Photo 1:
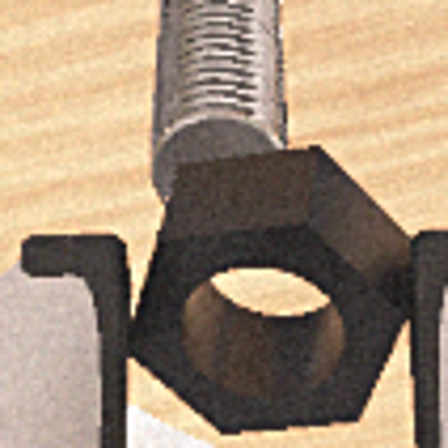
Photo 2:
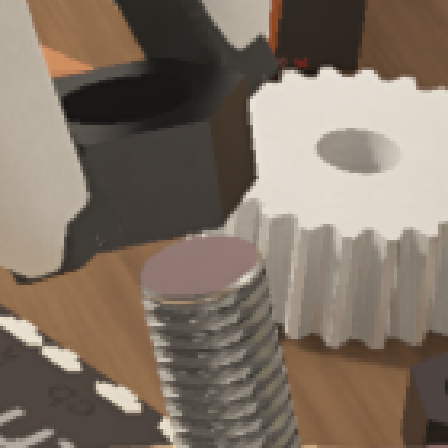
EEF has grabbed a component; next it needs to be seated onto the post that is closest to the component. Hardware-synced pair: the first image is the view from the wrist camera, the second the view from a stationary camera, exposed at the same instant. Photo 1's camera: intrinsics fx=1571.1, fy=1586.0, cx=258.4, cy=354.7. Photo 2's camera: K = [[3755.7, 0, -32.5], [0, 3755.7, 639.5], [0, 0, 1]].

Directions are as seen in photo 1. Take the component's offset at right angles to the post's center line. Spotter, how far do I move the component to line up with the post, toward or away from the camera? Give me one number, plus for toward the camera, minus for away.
+1.9 mm
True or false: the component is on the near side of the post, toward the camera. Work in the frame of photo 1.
False
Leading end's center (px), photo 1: x=276, y=253
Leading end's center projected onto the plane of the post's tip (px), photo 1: x=274, y=192
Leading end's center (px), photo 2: x=139, y=206
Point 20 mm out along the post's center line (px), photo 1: x=218, y=327
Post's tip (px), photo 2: x=199, y=265
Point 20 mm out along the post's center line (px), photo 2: x=157, y=69
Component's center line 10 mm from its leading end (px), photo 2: x=124, y=101
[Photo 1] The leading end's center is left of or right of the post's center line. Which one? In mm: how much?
Right, 4.6 mm
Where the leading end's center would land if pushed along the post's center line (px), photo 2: x=157, y=289
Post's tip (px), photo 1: x=219, y=174
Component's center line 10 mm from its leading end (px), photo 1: x=262, y=333
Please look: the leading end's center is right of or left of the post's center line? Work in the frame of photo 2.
Left
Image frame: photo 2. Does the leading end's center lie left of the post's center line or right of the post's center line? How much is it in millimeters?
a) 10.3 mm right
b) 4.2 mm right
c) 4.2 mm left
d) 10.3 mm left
c
